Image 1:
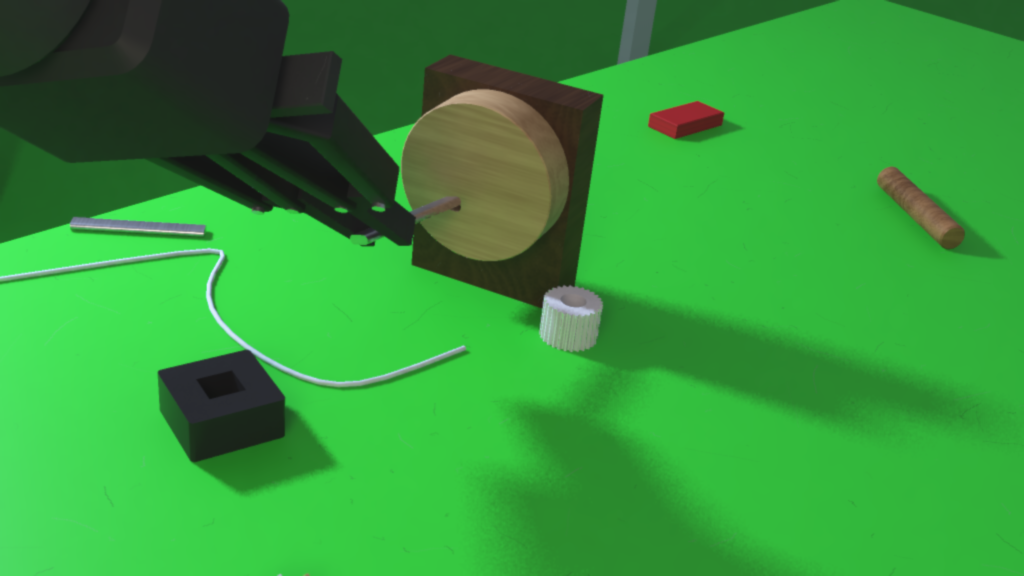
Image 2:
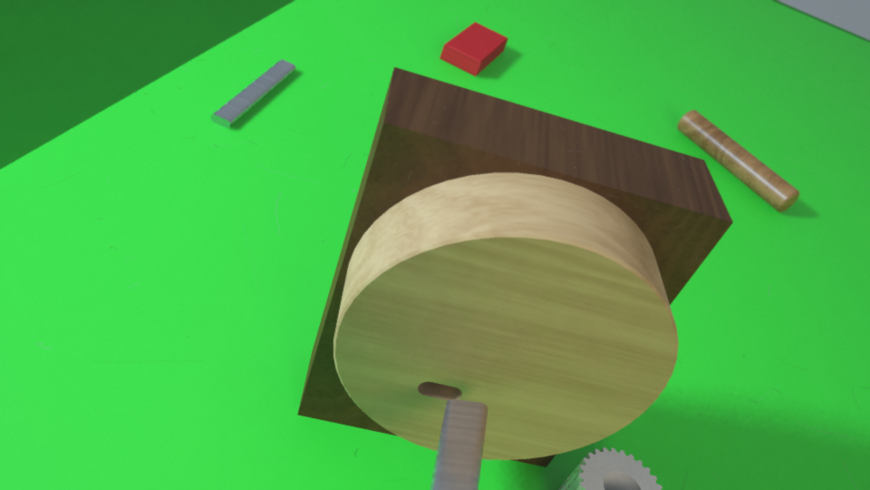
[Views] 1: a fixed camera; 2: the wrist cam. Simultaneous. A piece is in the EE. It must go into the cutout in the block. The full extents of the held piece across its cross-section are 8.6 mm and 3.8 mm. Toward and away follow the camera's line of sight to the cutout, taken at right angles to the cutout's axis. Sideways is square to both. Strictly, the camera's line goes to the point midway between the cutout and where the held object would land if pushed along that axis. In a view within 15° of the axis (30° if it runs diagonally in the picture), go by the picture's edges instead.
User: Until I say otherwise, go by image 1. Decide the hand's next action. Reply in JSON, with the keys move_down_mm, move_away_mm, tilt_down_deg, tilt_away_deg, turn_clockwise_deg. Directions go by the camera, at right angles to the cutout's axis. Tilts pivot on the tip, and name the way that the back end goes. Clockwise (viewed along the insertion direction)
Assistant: {"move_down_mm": 0.8, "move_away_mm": 7.1, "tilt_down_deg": 9, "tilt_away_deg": -2, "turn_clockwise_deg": 18}
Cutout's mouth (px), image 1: [450, 204]
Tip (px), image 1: [452, 201]
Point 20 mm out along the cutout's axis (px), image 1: [427, 222]
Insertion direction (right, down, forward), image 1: [0.43, -0.41, 0.80]
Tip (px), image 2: [466, 407]
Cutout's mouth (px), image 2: [439, 391]
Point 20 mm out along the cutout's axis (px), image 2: [436, 475]
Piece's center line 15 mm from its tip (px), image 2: [457, 467]
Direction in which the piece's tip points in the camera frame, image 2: [0.15, -0.55, 0.82]
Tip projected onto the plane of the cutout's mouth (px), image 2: [467, 379]
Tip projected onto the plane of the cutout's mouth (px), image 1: [460, 195]
